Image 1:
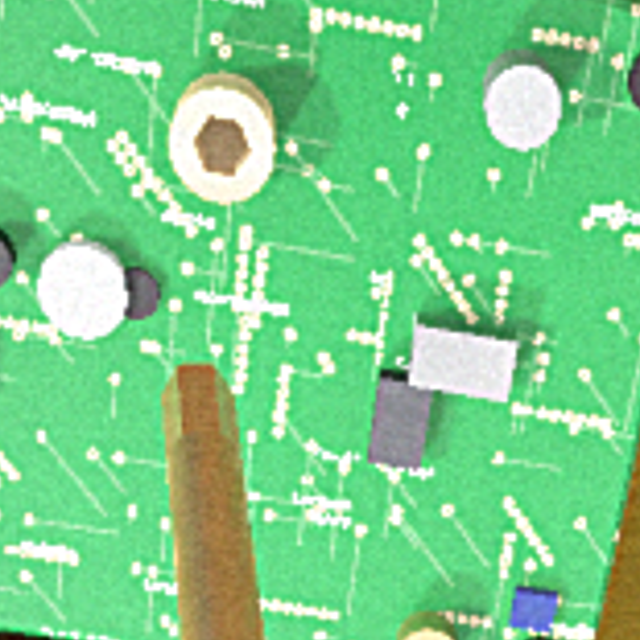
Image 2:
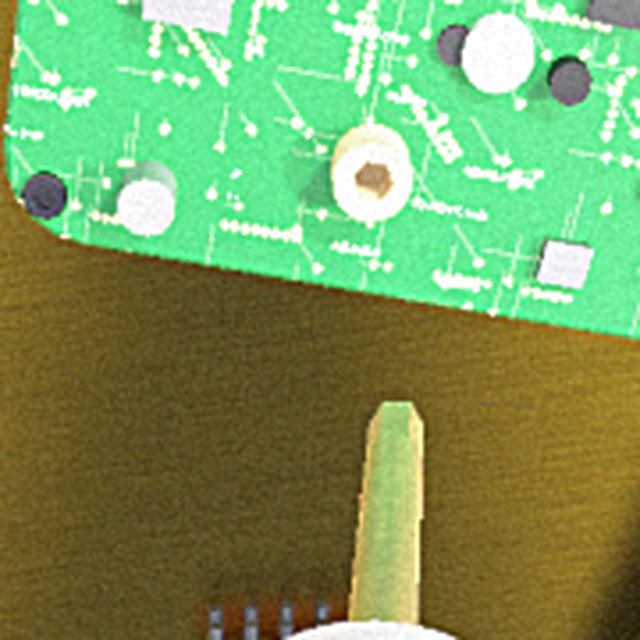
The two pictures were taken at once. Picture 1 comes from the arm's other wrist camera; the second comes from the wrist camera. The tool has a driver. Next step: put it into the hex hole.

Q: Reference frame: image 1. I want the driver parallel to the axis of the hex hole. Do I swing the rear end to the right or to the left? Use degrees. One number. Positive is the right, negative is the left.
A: -5
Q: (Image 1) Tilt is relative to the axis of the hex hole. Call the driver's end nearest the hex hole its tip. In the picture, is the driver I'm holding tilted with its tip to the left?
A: Yes
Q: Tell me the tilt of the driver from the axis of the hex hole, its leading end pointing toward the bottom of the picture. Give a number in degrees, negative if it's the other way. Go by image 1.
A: -7
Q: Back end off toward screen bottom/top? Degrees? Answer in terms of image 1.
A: Toward screen bottom, 7°
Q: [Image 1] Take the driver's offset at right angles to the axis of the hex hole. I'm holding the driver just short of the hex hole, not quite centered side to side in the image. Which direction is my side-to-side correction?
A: Leftward.
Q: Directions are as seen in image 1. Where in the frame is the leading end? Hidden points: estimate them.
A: (197, 392)
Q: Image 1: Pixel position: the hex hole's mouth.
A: (221, 146)
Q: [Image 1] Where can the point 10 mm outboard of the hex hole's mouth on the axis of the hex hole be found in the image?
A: (216, 175)
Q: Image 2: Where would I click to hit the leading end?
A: (396, 423)
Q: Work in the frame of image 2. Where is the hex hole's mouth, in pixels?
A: (372, 181)
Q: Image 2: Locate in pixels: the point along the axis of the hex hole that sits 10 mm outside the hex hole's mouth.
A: (377, 212)
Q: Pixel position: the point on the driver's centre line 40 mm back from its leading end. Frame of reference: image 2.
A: (383, 609)
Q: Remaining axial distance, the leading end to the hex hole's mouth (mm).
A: 64.0 mm
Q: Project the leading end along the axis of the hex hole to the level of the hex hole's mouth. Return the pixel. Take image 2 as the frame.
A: (362, 178)
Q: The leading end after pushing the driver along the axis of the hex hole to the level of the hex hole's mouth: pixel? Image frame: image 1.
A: (236, 151)
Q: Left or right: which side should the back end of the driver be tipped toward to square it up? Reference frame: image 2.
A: Right
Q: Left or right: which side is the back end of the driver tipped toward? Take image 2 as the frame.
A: Left
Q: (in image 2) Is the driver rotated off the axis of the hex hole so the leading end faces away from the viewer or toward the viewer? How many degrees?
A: away, 8°
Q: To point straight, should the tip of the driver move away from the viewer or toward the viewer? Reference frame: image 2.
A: toward
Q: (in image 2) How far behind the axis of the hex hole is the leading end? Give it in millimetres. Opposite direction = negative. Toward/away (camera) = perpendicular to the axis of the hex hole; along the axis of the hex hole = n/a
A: -0.6
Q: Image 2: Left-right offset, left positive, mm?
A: 1.1 mm
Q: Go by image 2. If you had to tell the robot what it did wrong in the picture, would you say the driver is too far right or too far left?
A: I'd say it's too far left.
